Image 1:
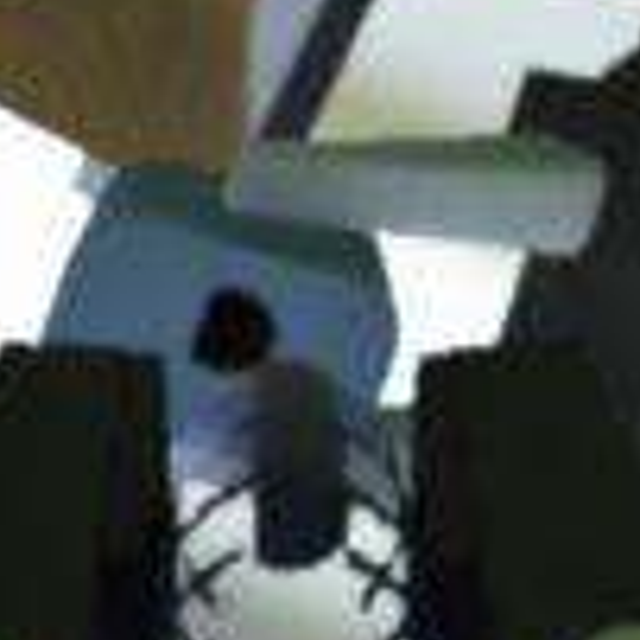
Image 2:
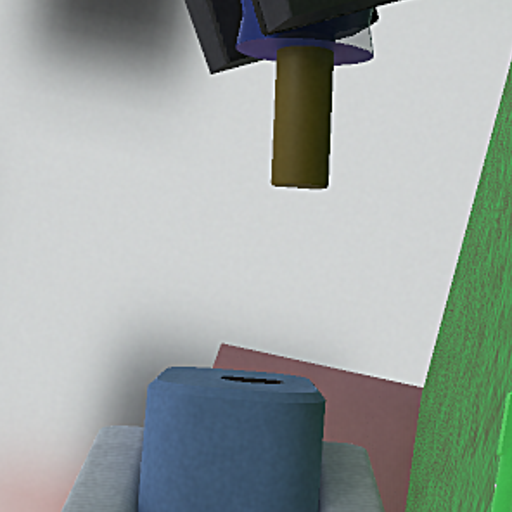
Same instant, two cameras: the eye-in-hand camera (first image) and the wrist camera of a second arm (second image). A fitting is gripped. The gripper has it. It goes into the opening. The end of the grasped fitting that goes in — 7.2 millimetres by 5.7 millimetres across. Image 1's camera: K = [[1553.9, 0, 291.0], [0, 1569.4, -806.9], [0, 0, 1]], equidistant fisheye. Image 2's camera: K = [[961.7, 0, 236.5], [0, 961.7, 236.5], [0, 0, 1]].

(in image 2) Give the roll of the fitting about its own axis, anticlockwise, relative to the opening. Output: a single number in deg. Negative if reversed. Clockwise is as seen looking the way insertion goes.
18
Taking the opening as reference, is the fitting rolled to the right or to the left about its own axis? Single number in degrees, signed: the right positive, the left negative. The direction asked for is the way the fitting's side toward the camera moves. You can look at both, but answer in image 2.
18
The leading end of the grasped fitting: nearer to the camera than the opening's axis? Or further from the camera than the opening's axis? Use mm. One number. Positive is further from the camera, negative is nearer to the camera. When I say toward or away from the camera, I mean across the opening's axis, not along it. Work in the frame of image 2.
-3.4
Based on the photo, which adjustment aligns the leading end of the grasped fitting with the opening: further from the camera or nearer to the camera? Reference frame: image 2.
Further
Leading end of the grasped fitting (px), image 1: x=284, y=400
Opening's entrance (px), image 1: x=228, y=331
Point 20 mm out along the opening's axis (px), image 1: x=219, y=411
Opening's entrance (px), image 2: x=252, y=379
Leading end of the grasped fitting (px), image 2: x=299, y=186
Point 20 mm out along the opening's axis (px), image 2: x=263, y=224
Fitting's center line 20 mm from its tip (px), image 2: x=306, y=28
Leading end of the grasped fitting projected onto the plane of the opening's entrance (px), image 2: x=285, y=384
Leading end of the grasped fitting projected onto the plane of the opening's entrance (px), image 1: x=283, y=303
